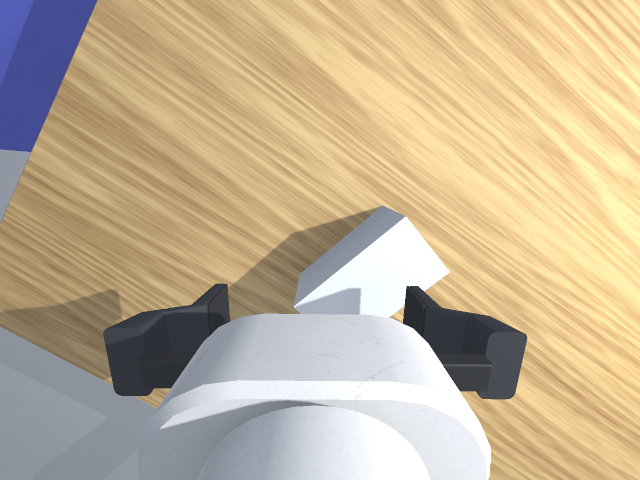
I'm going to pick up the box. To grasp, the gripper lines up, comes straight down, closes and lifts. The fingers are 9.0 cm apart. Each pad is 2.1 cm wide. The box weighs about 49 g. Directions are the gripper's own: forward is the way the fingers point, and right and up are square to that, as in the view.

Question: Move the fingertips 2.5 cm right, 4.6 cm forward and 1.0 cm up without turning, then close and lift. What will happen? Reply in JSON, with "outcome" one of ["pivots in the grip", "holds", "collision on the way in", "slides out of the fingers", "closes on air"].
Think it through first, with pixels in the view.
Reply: Open fingertips: (288, 258) and (421, 260)
Their height above the table: 2.9 cm
Way in: a finger hits the box at (440, 259).
Answer: {"outcome": "collision on the way in"}
